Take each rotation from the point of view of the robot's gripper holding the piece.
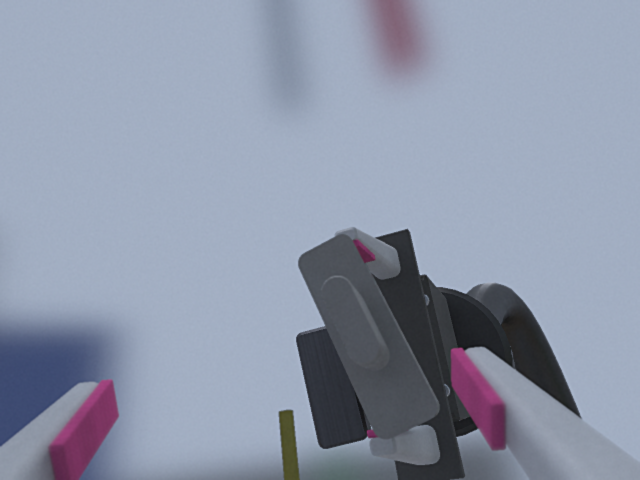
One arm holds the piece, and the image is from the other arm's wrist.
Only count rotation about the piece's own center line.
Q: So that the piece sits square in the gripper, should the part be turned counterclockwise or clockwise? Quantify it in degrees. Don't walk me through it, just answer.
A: Counterclockwise, 16°

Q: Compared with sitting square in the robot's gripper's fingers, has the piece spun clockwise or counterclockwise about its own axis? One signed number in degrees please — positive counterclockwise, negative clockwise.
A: -16
